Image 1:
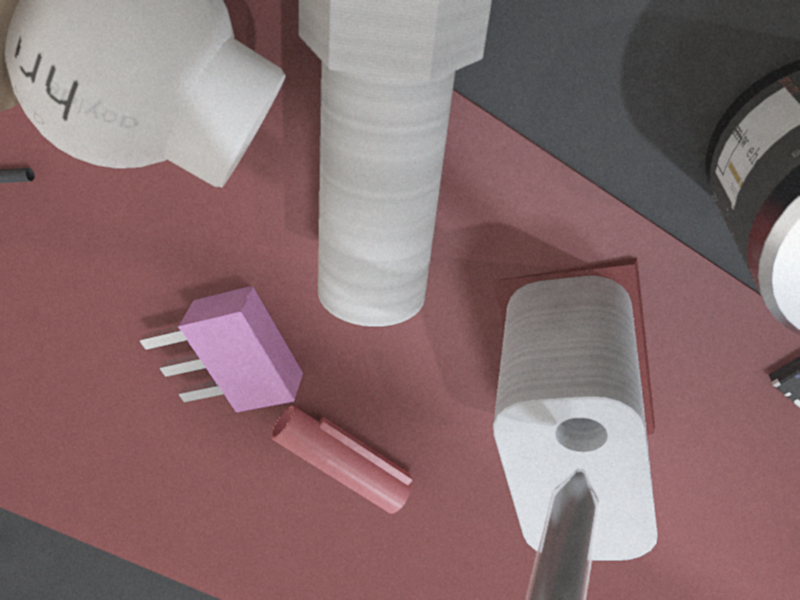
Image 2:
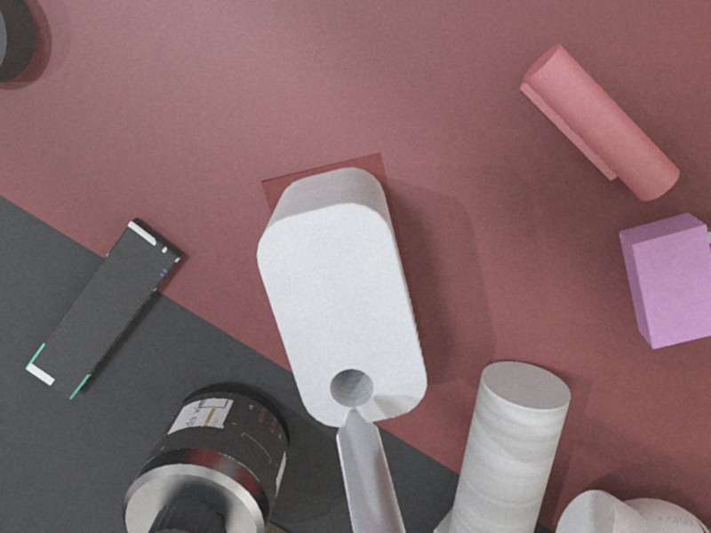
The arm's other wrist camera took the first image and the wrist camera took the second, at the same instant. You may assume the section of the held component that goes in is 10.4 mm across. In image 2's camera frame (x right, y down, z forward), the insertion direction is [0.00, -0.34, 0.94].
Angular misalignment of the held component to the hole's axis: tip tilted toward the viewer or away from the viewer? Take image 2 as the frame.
toward
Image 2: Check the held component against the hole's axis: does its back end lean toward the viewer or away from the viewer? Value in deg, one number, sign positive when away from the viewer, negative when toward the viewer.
8
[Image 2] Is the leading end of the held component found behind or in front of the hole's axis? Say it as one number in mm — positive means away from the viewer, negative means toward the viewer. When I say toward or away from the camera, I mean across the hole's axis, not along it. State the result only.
0
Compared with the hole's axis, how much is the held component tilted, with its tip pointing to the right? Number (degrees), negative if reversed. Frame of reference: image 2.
-9
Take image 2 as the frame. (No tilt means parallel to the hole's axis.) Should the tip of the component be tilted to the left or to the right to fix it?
The tip should be tilted to the right.
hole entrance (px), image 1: (581, 435)
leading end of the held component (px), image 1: (580, 472)
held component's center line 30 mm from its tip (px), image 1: (560, 577)
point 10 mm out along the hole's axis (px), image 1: (581, 468)
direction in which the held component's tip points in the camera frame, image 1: [0.34, -0.46, 0.82]
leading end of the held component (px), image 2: (352, 410)
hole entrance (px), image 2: (351, 388)
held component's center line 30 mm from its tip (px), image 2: (372, 502)
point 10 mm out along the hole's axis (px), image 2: (351, 408)
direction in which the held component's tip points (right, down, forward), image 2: [-0.15, -0.47, 0.87]
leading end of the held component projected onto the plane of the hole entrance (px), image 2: (352, 387)
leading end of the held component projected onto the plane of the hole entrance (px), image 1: (580, 435)
